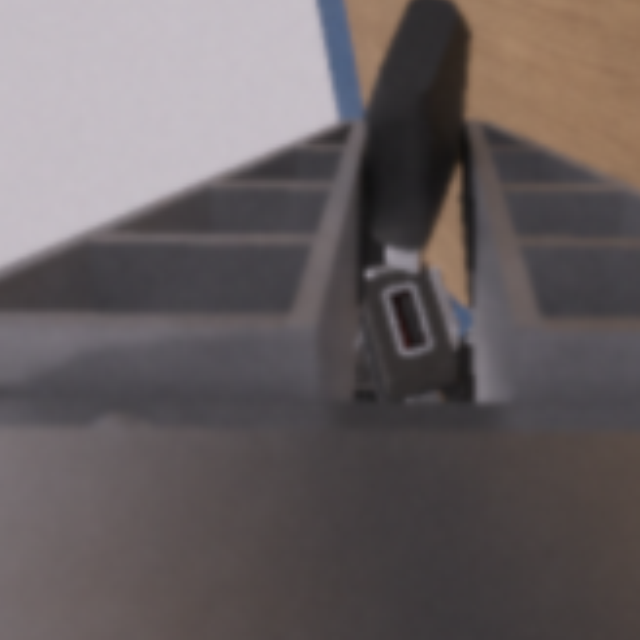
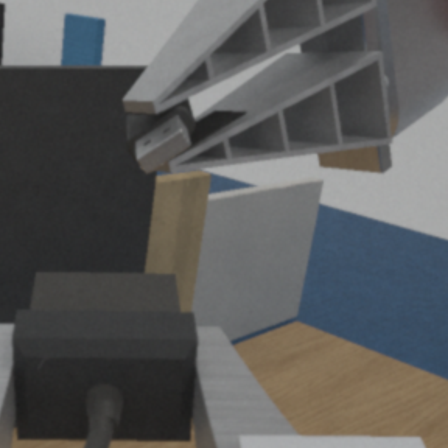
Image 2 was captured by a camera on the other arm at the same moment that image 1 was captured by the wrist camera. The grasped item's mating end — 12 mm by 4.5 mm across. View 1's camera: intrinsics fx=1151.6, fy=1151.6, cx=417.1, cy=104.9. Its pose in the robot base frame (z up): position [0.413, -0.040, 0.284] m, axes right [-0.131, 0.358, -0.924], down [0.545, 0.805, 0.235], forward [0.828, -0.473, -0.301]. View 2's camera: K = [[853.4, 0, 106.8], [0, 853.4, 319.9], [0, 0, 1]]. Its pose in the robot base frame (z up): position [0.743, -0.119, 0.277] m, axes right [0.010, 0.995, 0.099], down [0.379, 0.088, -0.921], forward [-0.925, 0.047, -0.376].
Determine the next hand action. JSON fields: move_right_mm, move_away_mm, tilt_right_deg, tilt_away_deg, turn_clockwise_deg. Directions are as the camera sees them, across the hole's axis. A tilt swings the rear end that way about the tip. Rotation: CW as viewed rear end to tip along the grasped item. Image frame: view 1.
{"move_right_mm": -1.5, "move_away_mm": 12.8, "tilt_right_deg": 0, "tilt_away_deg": 0, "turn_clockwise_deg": -35}
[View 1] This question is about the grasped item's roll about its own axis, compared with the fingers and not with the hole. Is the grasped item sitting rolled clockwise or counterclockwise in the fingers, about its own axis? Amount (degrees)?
clockwise, 18.8°
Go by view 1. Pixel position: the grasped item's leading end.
(417, 230)
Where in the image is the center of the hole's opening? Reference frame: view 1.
(407, 319)
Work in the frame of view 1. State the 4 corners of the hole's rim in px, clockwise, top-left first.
(387, 293), (410, 286), (428, 345), (404, 352)
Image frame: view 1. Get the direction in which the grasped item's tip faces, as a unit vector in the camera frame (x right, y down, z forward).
[0.00, 0.51, 0.86]
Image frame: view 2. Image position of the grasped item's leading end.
(163, 152)
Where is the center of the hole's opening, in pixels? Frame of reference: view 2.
(105, 310)
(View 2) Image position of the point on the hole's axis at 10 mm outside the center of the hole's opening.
(105, 281)
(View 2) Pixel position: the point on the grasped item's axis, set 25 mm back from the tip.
(158, 119)
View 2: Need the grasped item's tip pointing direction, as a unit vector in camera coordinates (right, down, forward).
[0.00, 0.50, -0.87]
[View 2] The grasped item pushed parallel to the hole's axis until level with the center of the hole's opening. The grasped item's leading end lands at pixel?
(187, 300)
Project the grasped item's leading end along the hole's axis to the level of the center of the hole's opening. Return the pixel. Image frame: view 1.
(415, 384)
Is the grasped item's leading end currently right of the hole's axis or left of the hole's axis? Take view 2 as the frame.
right
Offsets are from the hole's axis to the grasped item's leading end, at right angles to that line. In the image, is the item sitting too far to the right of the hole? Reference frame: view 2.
Yes
